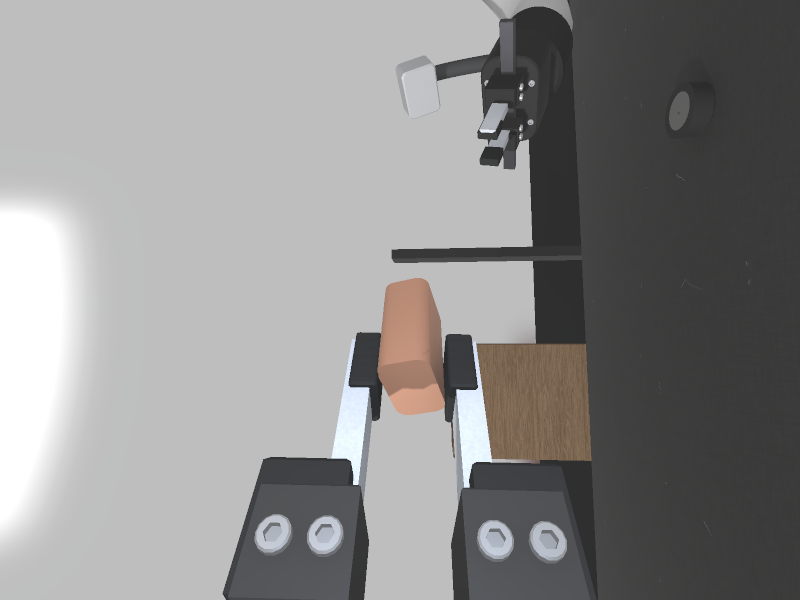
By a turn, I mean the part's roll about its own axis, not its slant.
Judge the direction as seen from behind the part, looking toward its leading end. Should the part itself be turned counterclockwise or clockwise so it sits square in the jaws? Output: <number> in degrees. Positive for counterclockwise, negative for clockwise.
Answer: -16.4
